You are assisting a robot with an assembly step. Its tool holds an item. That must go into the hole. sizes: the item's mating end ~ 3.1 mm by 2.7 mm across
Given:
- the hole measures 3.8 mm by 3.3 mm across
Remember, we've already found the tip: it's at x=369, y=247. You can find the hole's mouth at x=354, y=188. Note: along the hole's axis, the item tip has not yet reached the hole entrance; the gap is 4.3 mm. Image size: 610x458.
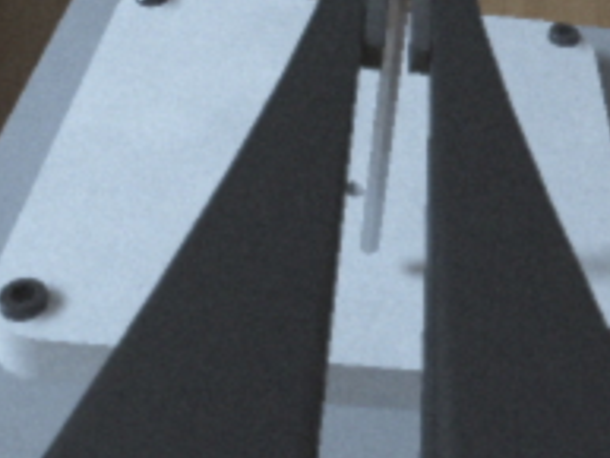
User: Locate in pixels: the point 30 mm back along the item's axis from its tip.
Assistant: x=389, y=73

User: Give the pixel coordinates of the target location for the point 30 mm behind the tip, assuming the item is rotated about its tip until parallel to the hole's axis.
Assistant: x=389, y=71

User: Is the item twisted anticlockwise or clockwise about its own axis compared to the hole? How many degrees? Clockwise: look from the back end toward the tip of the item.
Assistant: Can't tell exactly from this view: somewhere between 33° clockwise and 21° anticlockwise. I'd look again from closer, or from another side.

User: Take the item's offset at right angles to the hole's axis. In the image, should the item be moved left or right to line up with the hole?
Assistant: Left

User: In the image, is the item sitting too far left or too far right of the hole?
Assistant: Right

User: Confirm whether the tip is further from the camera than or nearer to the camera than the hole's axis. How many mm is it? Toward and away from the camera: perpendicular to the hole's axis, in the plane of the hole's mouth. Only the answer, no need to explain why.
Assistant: nearer, 16 mm

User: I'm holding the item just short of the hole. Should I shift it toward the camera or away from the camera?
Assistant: I should shift it away from the camera.

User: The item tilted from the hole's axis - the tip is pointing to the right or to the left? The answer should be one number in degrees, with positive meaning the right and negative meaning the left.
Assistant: 0

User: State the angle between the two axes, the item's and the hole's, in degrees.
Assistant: 1°
